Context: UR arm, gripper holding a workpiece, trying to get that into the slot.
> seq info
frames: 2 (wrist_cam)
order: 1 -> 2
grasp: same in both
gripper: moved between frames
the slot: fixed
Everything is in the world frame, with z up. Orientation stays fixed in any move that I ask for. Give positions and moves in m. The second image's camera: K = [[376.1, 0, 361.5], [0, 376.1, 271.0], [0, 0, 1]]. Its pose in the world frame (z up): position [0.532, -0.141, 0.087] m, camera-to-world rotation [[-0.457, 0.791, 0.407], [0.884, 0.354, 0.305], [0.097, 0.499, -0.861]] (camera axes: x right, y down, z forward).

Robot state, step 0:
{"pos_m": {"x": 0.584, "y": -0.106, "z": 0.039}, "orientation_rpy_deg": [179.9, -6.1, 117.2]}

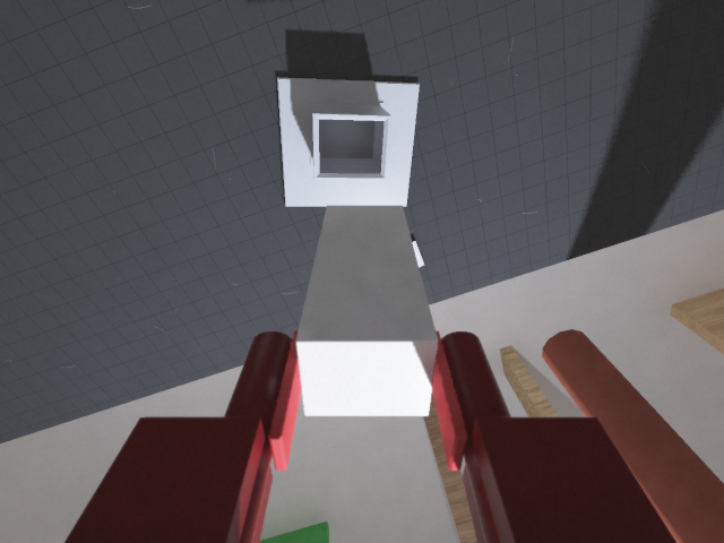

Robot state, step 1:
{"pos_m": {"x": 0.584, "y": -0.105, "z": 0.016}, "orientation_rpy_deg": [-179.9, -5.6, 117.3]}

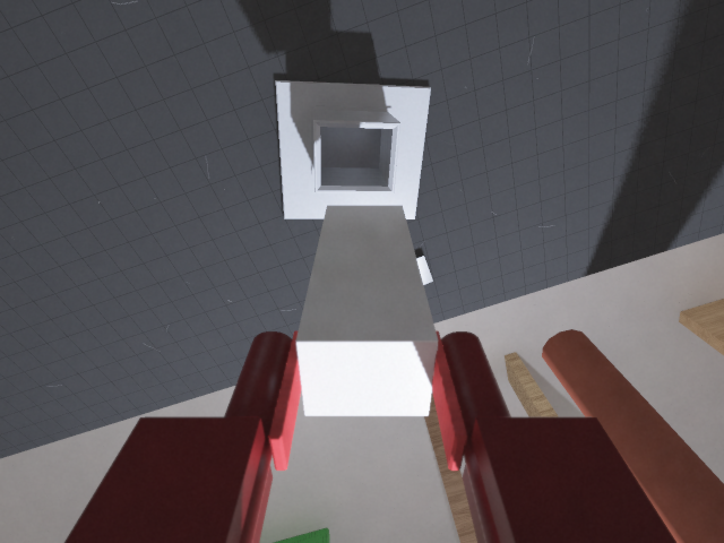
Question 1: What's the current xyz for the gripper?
{"x": 0.584, "y": -0.105, "z": 0.016}
